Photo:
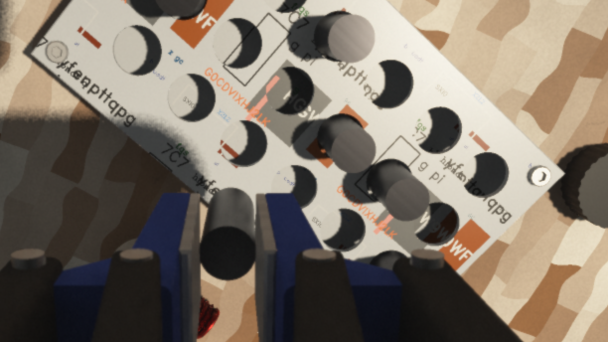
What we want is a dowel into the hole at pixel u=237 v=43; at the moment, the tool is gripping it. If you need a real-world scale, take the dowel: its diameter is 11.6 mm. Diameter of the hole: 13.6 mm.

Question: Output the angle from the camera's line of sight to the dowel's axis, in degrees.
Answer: 14°

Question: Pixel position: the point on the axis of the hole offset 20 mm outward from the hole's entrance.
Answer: (238, 46)

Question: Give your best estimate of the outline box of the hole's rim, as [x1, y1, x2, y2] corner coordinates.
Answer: [213, 17, 262, 68]

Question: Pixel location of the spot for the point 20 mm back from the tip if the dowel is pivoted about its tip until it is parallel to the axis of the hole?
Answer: (231, 232)

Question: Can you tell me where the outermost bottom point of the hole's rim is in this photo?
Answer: (237, 68)

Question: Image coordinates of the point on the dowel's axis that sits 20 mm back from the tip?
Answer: (229, 231)

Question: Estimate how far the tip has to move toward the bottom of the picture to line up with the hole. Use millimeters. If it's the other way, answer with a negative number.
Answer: -39

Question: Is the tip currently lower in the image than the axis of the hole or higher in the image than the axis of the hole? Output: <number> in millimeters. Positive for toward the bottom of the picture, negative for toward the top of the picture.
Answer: 39

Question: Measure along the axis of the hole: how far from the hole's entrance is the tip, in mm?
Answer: Unclear from nearly end-on: probably 19 to 41 mm. A look from the side would help.

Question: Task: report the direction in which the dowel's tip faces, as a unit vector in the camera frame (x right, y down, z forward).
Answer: [0.02, -0.28, 0.96]

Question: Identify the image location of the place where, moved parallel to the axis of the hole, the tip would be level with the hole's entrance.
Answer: (230, 181)

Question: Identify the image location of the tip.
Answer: (231, 210)

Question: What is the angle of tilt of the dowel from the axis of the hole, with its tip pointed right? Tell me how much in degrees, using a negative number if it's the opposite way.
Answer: 1

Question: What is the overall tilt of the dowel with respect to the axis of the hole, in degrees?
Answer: 2°
